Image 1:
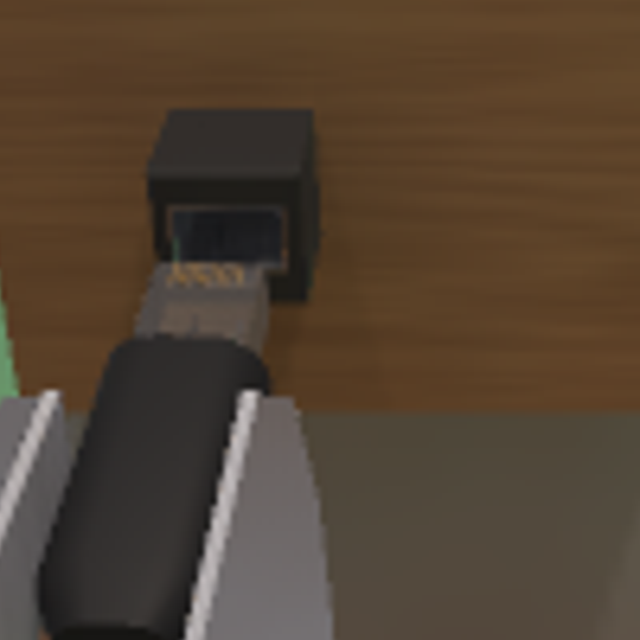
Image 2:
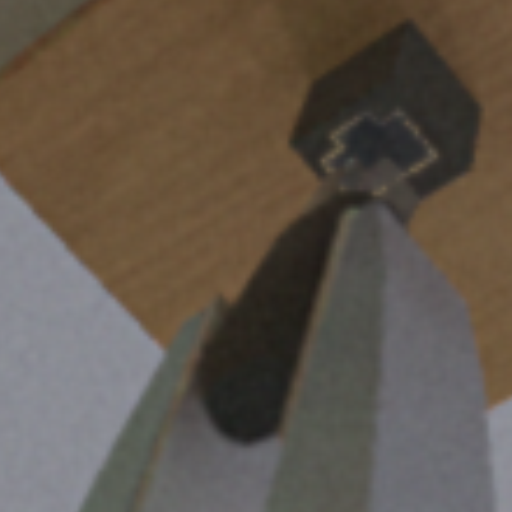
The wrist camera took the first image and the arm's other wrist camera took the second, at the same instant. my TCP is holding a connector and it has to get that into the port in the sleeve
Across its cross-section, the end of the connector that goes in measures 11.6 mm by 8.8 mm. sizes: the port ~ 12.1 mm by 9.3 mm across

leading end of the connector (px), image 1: (214, 286)
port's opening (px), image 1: (228, 240)
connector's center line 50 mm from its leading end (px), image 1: (119, 632)
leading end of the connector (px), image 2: (367, 202)
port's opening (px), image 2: (378, 158)
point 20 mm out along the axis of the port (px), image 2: (355, 240)
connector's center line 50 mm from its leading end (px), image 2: (263, 390)
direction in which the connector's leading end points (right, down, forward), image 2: [0.05, -0.43, 0.90]
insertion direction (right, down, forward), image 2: [0.00, -0.57, 0.82]
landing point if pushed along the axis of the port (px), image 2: (379, 158)
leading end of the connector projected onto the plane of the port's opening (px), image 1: (227, 239)

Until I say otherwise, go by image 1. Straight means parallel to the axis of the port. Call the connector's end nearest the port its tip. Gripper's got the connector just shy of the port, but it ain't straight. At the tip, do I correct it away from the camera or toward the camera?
Away

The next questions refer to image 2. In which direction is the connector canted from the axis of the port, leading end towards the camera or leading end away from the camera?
away

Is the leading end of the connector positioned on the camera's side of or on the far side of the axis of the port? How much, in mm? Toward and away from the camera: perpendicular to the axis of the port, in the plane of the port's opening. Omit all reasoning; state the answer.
0 mm
